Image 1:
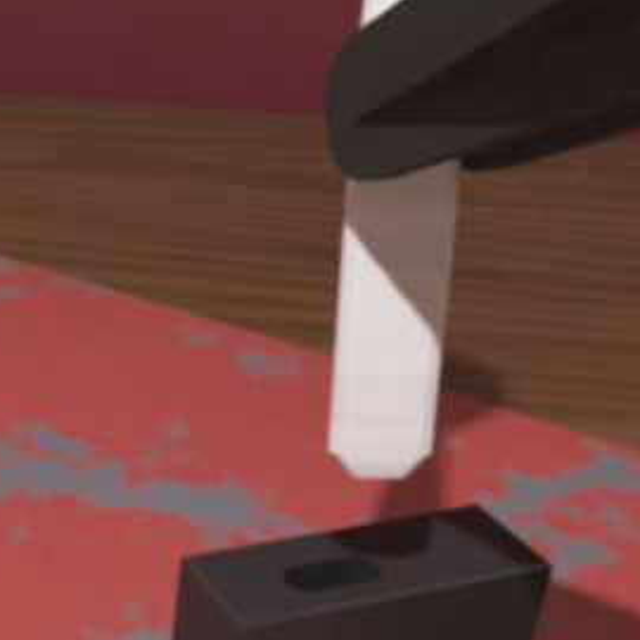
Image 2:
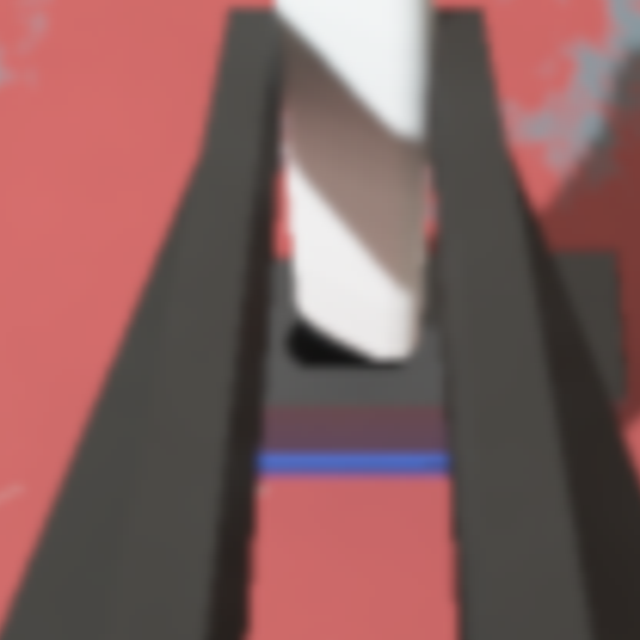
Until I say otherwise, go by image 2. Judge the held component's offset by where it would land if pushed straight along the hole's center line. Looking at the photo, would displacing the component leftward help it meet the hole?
Yes
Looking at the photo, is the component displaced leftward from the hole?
No
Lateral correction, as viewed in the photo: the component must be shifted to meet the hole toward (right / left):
Left
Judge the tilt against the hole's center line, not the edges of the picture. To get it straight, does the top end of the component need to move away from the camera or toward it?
Toward
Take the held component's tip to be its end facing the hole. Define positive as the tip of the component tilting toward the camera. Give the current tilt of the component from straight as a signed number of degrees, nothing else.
11
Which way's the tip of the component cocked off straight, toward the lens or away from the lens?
Toward
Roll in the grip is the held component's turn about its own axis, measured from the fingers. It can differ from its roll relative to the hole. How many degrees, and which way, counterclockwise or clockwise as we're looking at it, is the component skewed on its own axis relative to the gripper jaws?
31 degrees clockwise
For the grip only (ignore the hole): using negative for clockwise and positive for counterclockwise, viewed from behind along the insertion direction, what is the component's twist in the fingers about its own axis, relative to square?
-31°
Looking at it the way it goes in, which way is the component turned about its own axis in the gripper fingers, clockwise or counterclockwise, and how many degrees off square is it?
31° clockwise
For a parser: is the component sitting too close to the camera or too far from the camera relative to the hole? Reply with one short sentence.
It is too close to the camera.
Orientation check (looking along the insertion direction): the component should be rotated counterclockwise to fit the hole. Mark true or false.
True
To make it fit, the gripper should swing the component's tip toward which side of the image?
Right
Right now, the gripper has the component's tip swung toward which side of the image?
Left
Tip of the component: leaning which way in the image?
Left
